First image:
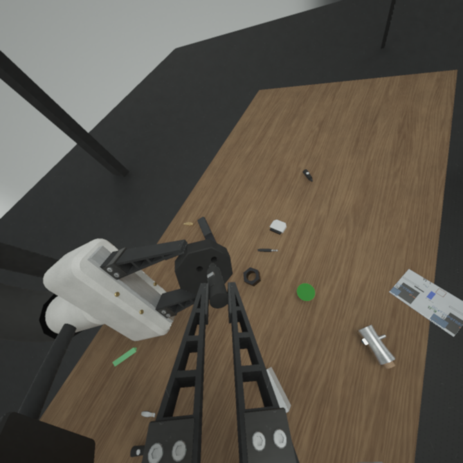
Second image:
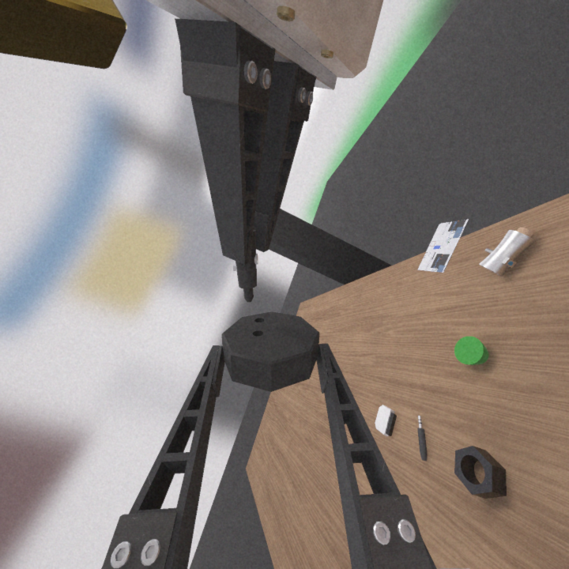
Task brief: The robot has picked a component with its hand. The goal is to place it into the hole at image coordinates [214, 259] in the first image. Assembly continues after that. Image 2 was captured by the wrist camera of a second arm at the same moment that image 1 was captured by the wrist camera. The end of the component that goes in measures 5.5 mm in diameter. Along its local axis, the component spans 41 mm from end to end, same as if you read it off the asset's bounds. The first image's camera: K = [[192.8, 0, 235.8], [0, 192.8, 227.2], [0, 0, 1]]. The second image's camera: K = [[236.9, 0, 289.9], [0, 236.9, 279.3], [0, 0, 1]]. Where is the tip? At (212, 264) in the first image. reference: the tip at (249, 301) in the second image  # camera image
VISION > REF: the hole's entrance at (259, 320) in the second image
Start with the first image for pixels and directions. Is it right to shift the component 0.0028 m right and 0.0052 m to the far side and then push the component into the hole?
No. Swing the component's tail end 2.9 degrees right, pivoting on its tip. Then make that move, and push it straight in.
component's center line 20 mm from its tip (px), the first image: (215, 279)
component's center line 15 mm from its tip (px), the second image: (247, 277)
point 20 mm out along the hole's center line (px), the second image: (259, 289)
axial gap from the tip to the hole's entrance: 0.0129 m
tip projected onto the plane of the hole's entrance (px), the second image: (249, 321)
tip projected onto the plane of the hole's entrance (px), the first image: (209, 255)
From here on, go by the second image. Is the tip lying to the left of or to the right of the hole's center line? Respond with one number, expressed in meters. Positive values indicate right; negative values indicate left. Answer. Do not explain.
-0.0059
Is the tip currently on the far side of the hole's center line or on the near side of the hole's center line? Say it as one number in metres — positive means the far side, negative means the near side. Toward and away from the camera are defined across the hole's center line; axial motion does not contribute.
-0.0006
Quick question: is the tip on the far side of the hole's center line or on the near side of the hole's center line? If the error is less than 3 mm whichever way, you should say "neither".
neither
